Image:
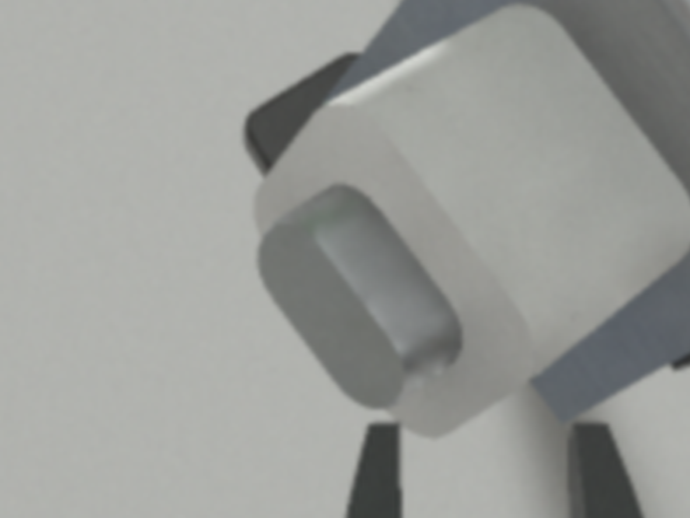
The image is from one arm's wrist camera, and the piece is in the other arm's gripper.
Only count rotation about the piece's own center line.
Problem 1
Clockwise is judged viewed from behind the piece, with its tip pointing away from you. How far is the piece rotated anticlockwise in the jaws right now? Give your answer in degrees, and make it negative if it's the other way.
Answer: -9.4
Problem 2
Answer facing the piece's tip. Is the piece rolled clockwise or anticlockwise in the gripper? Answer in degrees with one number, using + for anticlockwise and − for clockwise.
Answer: 9.4
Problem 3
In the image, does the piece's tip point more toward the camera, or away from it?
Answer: toward
